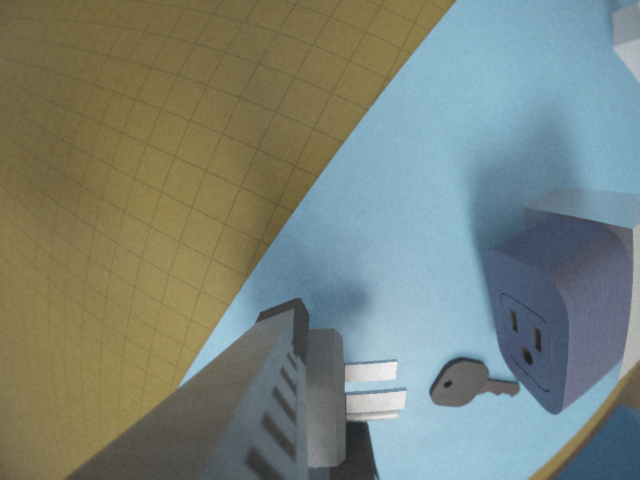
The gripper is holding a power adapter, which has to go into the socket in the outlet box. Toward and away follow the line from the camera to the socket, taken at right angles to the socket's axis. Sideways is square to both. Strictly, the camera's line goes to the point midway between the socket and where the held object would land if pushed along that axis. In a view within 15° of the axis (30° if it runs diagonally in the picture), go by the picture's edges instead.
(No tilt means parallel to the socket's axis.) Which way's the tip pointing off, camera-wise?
Away from the camera.
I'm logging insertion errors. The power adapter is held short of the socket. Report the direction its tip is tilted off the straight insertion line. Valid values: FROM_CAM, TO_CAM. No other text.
FROM_CAM
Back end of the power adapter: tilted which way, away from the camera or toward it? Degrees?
Toward the camera, 14°
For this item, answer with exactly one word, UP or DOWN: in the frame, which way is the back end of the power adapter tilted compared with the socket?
UP
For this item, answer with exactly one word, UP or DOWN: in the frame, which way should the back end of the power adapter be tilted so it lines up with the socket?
DOWN
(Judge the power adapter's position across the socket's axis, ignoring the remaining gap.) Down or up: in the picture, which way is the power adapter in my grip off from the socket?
up
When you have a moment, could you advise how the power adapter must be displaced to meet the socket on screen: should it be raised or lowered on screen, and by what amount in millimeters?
Lowered, 3 mm
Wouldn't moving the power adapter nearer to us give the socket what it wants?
No
